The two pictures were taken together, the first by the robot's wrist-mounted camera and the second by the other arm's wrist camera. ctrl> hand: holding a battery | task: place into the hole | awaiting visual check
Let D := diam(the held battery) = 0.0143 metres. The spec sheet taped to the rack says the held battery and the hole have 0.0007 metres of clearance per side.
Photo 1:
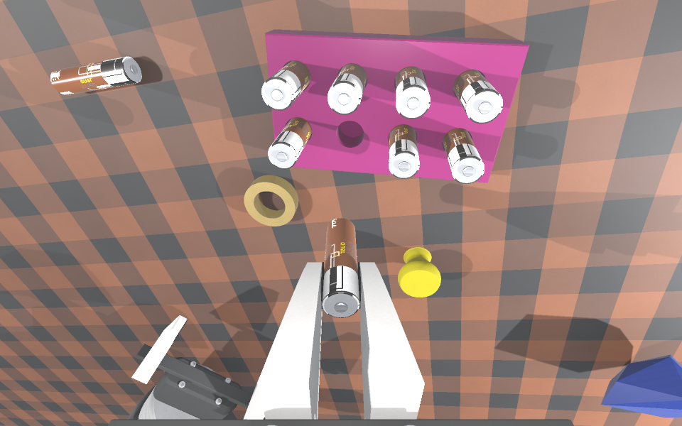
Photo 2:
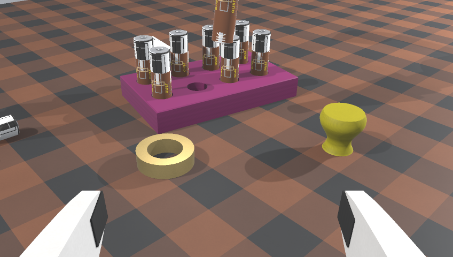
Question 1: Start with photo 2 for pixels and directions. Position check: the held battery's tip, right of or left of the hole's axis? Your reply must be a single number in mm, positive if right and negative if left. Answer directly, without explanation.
17.7
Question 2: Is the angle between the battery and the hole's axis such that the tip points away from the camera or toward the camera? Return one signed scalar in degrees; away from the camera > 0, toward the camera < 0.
-5
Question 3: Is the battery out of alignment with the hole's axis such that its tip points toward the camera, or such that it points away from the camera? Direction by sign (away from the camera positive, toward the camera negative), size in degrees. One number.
-5
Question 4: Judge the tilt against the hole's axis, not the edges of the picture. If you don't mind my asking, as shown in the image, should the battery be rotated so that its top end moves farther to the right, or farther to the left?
Its top end should move 6° farther to the left.
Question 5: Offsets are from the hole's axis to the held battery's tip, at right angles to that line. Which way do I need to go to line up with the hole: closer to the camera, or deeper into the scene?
Deeper into the scene.
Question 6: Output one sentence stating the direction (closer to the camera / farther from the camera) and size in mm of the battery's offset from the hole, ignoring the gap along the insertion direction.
The battery is 27.4 mm closer to the camera.
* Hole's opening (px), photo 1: (349, 134)
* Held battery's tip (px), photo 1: (341, 229)
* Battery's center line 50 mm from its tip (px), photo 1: (341, 306)
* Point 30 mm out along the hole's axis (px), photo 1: (343, 157)
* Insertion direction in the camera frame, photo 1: [0.13, -0.56, 0.82]
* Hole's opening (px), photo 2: (197, 86)
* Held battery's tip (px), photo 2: (222, 41)
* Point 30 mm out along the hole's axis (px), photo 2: (196, 48)
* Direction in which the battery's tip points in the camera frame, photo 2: [-0.11, 0.90, 0.42]
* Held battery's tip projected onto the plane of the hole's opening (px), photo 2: (221, 102)
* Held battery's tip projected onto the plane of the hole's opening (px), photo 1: (350, 185)
